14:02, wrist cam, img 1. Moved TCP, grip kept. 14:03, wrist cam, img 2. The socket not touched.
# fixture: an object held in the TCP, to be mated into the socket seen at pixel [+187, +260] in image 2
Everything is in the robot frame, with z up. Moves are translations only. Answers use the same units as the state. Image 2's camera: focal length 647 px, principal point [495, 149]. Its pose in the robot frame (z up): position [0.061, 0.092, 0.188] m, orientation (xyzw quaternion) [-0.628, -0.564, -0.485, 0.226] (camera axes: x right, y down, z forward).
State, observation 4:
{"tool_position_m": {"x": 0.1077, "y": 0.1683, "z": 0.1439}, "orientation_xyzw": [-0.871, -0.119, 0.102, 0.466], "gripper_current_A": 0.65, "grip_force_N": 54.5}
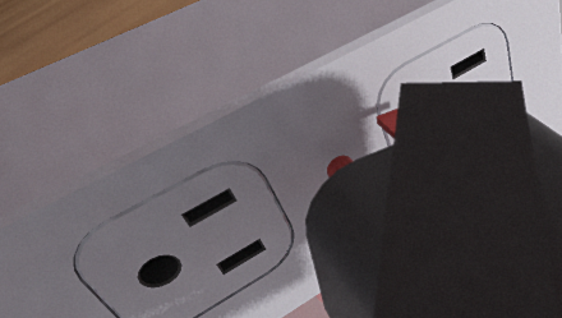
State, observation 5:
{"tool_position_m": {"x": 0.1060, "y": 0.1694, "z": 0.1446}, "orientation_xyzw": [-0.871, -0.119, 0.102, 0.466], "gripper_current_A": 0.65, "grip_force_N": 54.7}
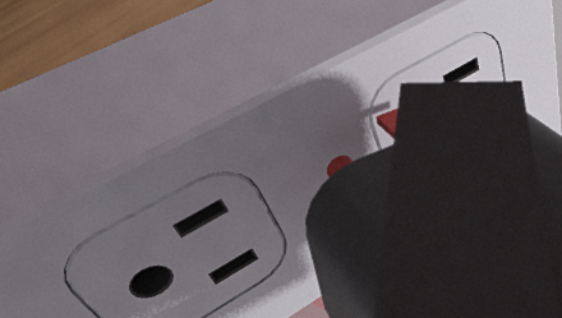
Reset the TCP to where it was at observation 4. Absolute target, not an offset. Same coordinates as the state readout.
{"x": 0.1077, "y": 0.1683, "z": 0.1439}
